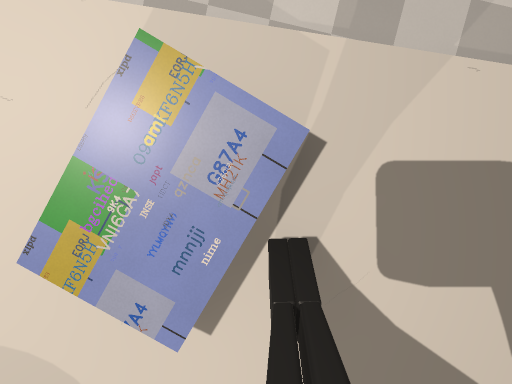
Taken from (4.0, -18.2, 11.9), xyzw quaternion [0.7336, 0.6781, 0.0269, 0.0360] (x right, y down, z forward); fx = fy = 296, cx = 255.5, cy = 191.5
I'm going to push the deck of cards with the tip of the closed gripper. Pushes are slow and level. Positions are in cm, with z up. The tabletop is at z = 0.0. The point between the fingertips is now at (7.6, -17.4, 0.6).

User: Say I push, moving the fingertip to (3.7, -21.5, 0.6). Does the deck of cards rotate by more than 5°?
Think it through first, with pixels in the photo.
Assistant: The push goes from (287, 257) to (171, 164).
In the photo, it goes mostly left.
The center of mass is at (167, 195).
The push's line passes above the center of mass.
Pushing left, above the center of mass, turns it counterclockwise.
Answer: Yes.
